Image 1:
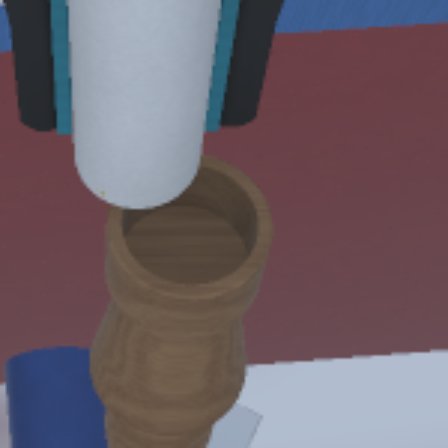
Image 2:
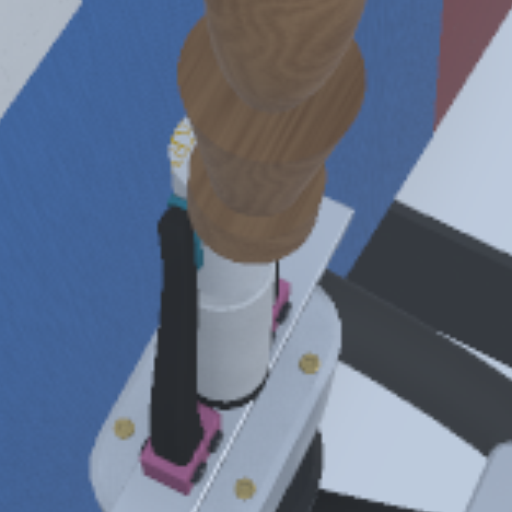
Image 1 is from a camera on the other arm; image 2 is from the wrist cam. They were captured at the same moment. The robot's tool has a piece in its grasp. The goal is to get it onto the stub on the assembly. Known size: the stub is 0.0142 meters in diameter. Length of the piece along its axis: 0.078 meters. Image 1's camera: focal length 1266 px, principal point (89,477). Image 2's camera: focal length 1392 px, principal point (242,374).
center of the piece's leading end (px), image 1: (190,223)
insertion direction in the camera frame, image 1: [-0.01, -0.29, -0.96]
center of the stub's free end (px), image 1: (137,152)
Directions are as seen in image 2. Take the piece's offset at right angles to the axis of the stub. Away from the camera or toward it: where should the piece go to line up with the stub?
Away from it
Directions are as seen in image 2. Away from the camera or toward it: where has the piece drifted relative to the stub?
Toward it
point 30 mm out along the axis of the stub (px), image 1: (132,271)
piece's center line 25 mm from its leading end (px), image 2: (264,123)
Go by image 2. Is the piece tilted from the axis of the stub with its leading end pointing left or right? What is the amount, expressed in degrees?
2.8° left
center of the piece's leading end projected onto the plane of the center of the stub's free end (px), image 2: (252,207)
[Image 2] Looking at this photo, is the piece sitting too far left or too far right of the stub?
It's sitting too far right.
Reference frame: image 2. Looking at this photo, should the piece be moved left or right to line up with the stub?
It should be moved left.
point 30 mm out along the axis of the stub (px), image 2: (215,44)
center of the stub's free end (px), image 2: (218,150)
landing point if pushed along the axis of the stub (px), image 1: (190,218)
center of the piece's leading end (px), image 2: (252,203)
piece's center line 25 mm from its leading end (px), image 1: (174,323)
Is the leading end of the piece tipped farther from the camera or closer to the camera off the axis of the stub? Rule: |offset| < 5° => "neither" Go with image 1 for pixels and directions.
neither
